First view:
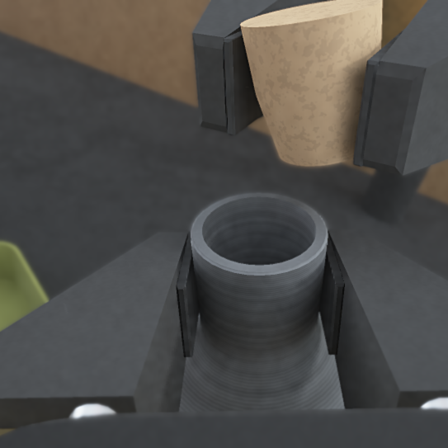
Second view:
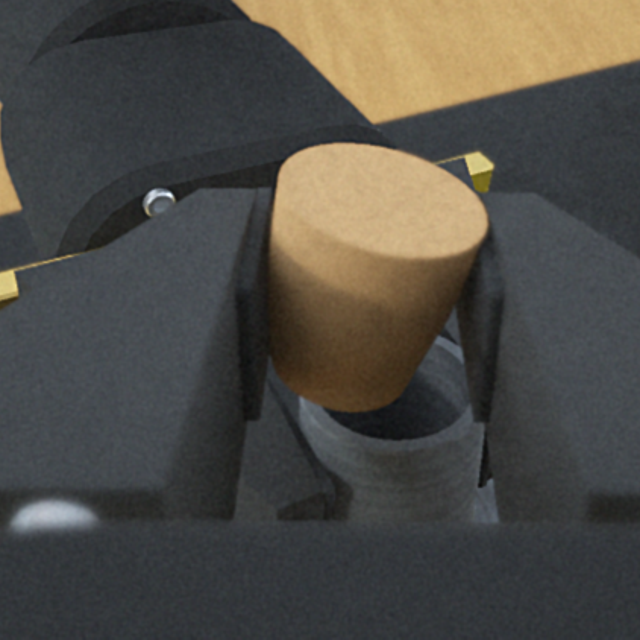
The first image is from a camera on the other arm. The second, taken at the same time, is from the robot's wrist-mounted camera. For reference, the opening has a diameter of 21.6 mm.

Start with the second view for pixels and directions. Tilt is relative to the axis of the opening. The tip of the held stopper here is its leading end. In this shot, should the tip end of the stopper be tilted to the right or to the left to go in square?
It should be tilted to the right.
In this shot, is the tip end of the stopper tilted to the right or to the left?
It's tilted to the left.
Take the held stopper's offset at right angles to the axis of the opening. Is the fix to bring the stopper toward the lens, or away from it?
Away from the lens, 11.6 mm.
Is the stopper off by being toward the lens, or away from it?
Toward the lens, 11.6 mm.
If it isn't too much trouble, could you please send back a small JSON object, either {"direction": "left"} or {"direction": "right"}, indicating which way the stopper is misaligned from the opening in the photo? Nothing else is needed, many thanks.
{"direction": "left"}
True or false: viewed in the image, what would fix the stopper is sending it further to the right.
True
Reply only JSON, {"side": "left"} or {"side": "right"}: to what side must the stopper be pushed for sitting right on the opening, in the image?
{"side": "right"}
